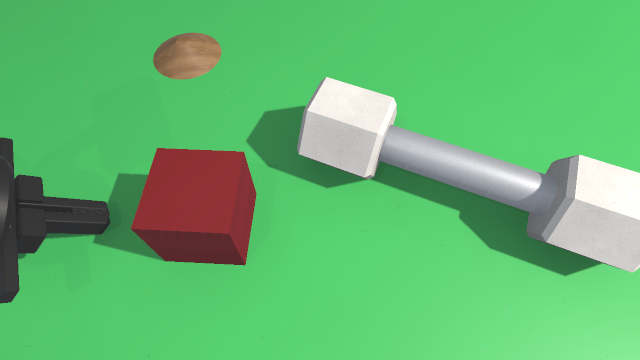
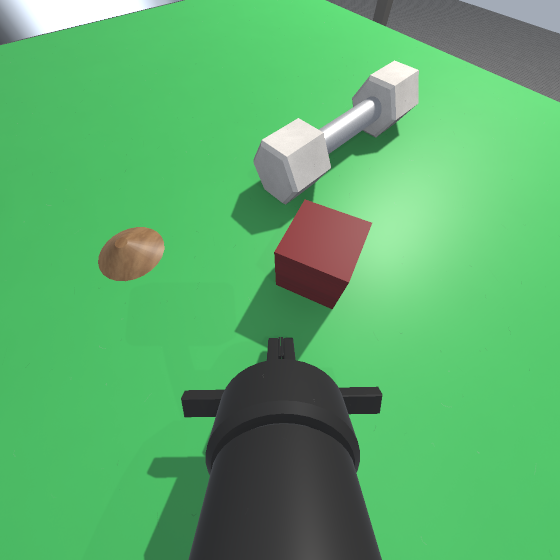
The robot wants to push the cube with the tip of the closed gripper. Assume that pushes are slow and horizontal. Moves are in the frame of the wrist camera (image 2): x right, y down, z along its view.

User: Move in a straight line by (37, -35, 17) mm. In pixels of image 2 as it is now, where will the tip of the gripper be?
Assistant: (328, 293)

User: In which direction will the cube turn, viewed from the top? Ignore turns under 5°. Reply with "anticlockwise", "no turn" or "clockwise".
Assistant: anticlockwise
